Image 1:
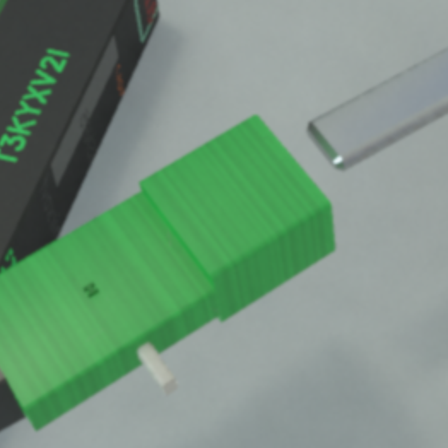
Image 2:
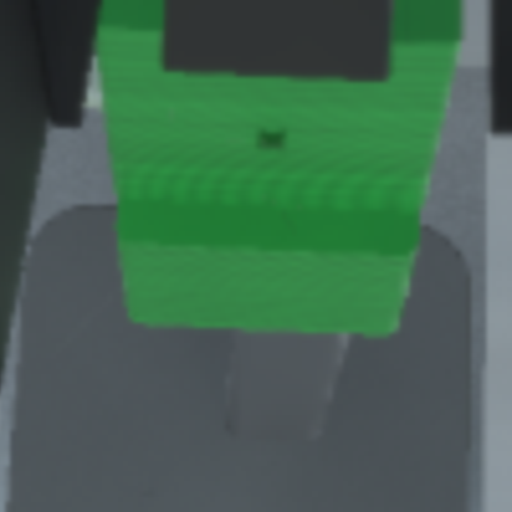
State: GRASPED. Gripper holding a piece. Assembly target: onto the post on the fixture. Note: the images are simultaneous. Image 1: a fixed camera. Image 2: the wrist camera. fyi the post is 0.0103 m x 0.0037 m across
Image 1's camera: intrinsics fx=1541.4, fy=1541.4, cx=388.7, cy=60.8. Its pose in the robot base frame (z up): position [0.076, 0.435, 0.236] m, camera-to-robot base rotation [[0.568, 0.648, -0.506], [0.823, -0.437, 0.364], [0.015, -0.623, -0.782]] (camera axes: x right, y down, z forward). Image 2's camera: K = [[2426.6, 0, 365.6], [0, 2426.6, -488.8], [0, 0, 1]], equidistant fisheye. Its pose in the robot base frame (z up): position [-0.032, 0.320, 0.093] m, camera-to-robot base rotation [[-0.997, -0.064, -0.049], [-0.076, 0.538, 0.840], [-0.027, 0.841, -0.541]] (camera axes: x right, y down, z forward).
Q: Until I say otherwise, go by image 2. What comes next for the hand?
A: Swing the piece's back end 2° to the near side, pivoting on its leading end. Shift the piece 3.3 mm right and 1.4 mm to the far side. Then slide it straight on.
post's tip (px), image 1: [321, 149]
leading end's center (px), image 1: [296, 181]
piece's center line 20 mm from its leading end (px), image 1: [182, 251]
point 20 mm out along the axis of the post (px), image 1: [208, 210]
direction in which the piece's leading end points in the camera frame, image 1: [0.81, -0.48, 0.34]
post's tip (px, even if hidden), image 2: [308, 257]
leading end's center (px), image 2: [266, 244]
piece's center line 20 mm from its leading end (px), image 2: [270, 156]
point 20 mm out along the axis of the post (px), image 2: [323, 185]
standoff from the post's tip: 6.7 mm
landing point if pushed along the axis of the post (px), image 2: [263, 266]
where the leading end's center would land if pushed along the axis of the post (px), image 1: [333, 161]

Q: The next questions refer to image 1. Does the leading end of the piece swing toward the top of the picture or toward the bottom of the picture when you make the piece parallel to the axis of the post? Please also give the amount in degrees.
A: down, 2°

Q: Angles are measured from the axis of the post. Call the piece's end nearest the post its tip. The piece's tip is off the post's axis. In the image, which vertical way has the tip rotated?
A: Up
